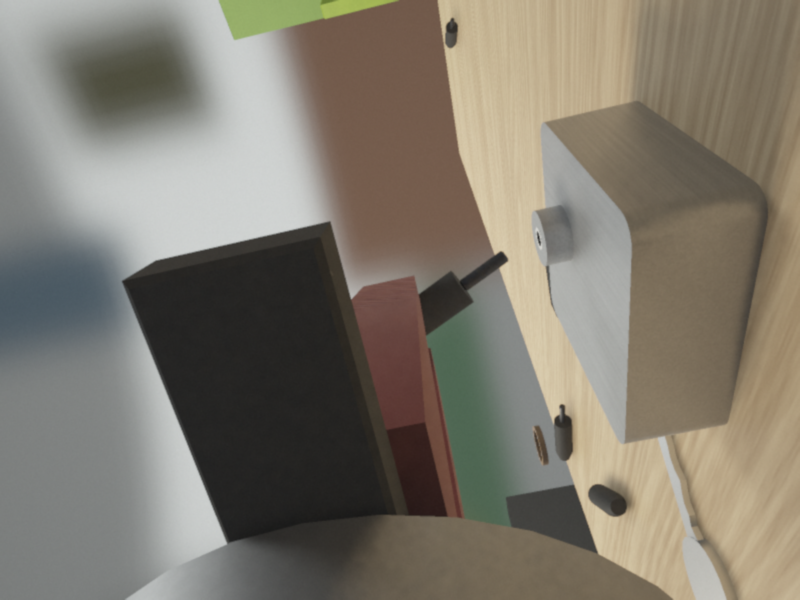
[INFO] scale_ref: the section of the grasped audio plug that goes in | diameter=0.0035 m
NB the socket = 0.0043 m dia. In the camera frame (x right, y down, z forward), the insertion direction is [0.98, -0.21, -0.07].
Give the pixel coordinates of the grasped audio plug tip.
(505, 255)
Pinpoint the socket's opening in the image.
(538, 238)
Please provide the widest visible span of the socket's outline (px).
16 px
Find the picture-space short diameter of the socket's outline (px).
3 px
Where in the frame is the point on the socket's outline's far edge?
(537, 239)
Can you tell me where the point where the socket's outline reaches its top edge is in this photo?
(537, 230)
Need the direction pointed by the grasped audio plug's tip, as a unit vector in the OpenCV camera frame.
[0.79, -0.58, -0.18]
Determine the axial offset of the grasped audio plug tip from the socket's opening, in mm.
10.2 mm
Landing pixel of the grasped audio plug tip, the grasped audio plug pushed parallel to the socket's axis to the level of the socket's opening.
(544, 246)
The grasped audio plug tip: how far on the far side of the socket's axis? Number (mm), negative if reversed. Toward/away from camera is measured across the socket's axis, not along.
-5.0
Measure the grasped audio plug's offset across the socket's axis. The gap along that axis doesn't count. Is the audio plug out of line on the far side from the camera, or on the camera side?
On the camera side, 5.0 mm.
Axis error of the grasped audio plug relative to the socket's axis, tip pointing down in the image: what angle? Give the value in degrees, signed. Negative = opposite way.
-24
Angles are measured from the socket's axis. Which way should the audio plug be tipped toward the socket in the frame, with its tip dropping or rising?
dropping
